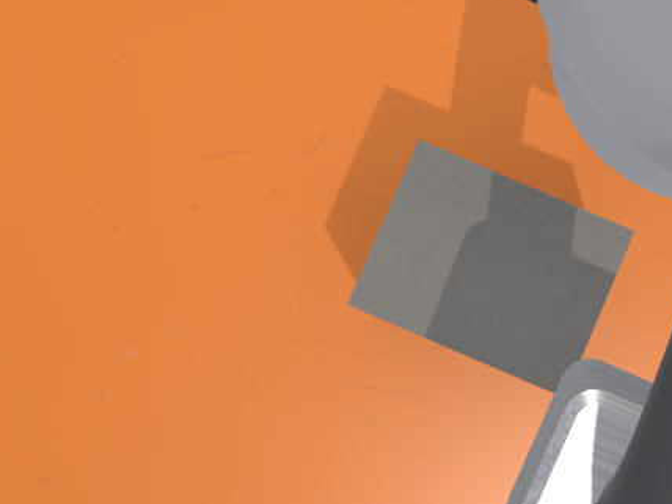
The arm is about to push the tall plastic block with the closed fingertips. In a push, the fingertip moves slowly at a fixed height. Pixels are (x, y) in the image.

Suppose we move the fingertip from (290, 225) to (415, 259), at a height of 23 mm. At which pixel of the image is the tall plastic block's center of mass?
(488, 276)

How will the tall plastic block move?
It slides along with almost no turn.
